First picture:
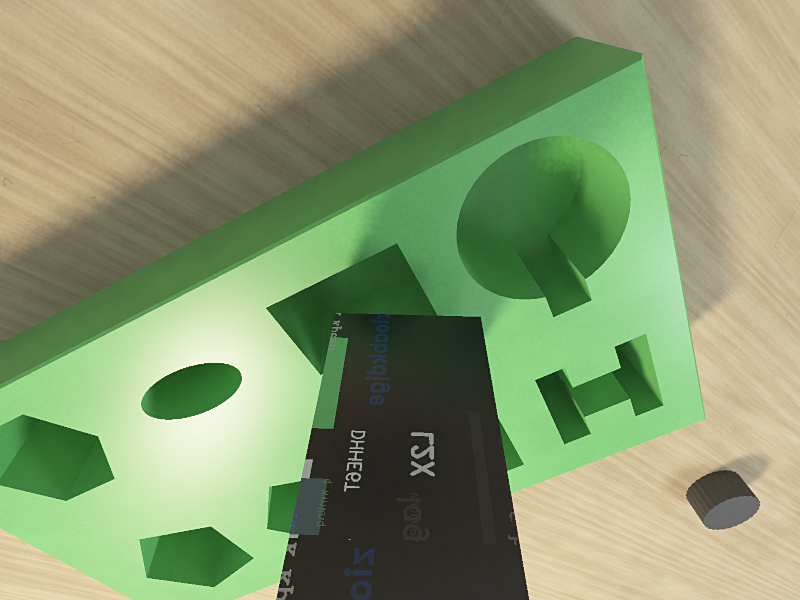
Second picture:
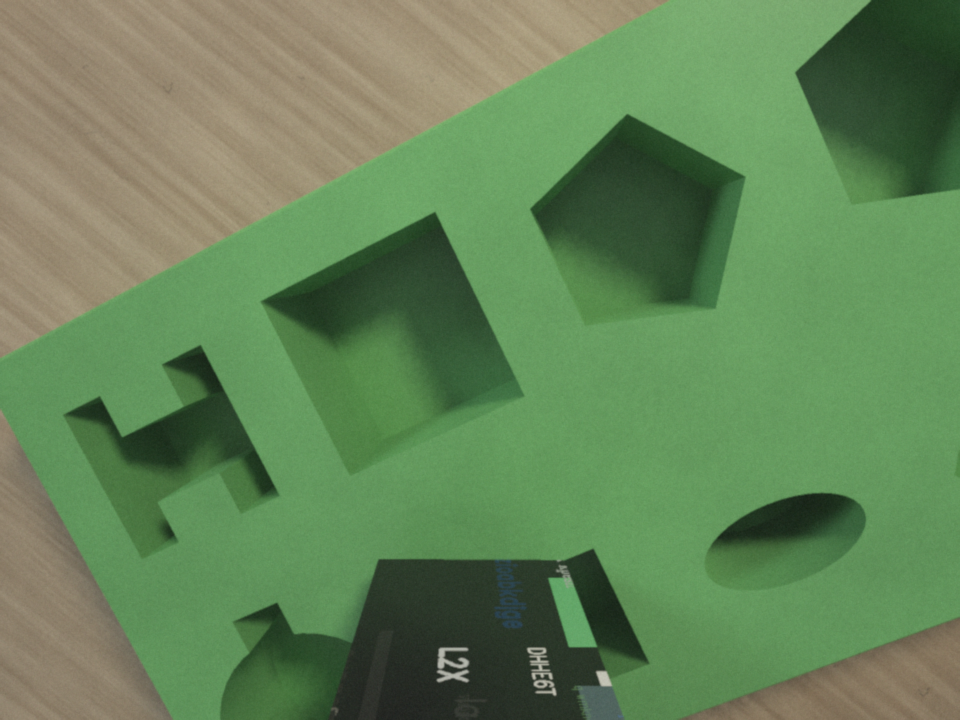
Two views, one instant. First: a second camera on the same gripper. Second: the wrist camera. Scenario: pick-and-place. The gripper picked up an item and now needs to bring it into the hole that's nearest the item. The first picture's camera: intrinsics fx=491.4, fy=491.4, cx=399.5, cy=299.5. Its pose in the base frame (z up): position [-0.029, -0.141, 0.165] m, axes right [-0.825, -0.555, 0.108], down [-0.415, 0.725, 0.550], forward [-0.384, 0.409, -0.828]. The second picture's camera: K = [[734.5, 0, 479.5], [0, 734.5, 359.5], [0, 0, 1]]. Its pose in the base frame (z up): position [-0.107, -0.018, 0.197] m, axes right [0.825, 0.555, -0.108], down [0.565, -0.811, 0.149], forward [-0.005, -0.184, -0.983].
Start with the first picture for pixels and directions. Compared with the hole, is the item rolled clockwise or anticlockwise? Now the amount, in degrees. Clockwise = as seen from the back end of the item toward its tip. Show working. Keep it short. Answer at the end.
Across its tip, its midline runs from [341, 348] to [472, 352]
Matched to the hole, that would run from [349, 369] to [468, 329]
So it's rolled about 27° clockwise
Answer: Clockwise, 27 degrees
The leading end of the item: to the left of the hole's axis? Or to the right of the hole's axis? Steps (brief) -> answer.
Tip at [406, 350], hole at [355, 314]
Gap along the axis ≈ 6.8 mm
Pushed straight in, it lands at [403, 333]
Its miss has a component of 45.2 px to the right
Scale that way ≈ 3.93 px/mm
Offset = 45.2 / 3.93 = 11.5 mm
Answer: Right
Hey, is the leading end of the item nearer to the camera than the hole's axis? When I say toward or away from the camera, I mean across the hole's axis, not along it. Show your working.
The first picture: tip at [406, 350], hole at [355, 314]
The second picture: tip at [470, 620], hole at [536, 640]
Let g be the gap along the axis, d the offset away from the first picture's camera, and s the offset to the right in the first picture
s ≈ 11.5 mm
In the first picture it looks 9.7 mm out along the axis: 0.58 g + 0.82 d - 0.07 s = 9.7
In the second picture it looks -2.3 mm out along the axis: 0.49 g - 0.86 d + 0.11 s = -2.3
Solving: g = 6.8 mm, d = 8.0 mm
Answer: No
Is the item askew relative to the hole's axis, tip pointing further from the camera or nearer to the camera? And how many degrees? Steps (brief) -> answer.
If it were straight, the item would be seen about 40° from end-on
It's seen about 43° from end-on
Its back end leans 43 - 40 = 3° further from the camera, so its tip points nearer to the camera
Answer: Nearer, 3 degrees
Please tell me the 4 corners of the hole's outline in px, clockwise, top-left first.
[265, 307], [397, 243], [440, 320], [320, 375]
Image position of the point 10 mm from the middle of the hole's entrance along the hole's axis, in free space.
[357, 339]
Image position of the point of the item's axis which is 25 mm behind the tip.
[405, 432]
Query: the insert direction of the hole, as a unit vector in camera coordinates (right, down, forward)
[-0.11, -0.55, 0.83]
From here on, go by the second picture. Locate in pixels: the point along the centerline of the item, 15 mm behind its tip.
[471, 660]
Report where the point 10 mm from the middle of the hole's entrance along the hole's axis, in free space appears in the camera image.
[535, 669]
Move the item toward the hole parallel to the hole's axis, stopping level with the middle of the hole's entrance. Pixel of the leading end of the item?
[474, 602]
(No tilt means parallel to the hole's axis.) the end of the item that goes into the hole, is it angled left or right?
left
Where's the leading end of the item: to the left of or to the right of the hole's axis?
Left
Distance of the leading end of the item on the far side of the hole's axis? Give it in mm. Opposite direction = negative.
-5.4
